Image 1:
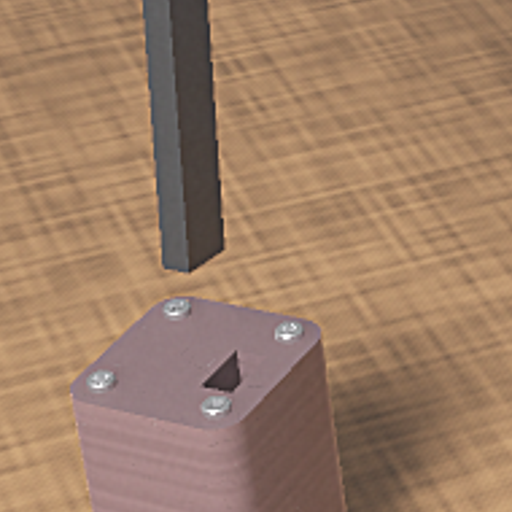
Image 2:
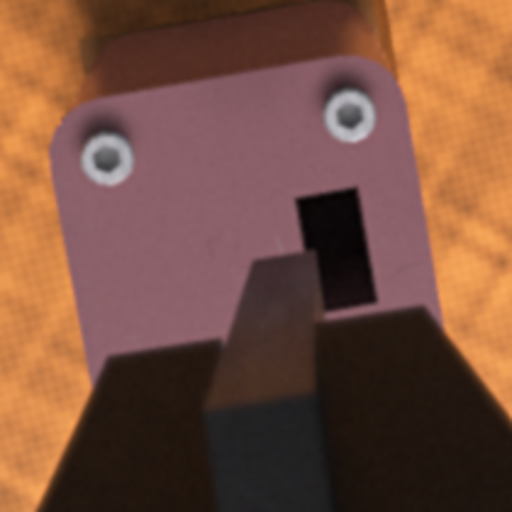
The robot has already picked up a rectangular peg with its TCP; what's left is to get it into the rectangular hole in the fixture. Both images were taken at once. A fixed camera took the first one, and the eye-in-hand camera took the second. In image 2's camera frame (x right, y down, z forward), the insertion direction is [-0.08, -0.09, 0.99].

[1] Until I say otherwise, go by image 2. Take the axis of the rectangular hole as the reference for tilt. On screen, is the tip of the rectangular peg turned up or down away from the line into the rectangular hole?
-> down
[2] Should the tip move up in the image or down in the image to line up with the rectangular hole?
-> up
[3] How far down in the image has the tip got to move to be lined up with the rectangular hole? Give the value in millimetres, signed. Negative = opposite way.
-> -0.8
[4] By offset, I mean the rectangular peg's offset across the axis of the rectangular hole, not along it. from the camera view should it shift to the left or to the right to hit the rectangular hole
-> to the right
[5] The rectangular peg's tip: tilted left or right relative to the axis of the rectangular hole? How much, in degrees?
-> right, 2°
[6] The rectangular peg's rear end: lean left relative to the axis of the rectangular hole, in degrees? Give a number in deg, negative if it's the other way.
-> 2
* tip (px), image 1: (194, 259)
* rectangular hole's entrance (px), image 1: (234, 371)
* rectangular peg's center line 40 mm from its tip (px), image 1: (177, 30)
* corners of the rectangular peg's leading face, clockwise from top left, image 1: (162, 268), (198, 245), (225, 250), (189, 273)
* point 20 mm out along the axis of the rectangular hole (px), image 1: (218, 269)
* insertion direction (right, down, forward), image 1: [0.10, 0.90, 0.43]
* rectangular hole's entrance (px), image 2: (336, 250)
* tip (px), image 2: (293, 317)
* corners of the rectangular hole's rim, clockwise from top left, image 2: (294, 197), (358, 186), (378, 303), (314, 315)
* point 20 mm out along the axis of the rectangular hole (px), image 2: (346, 304)
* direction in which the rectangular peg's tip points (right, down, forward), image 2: [-0.05, 0.05, 1.00]
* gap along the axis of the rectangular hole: 21.1 mm
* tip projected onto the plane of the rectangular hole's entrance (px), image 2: (288, 259)
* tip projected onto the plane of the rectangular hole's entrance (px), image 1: (211, 366)
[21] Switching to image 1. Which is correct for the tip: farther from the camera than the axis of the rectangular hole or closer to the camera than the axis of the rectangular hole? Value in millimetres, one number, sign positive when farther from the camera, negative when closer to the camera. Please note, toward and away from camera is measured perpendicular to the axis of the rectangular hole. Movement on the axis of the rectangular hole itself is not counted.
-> 2.7
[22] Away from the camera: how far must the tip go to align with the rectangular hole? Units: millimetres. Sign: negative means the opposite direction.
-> -2.7
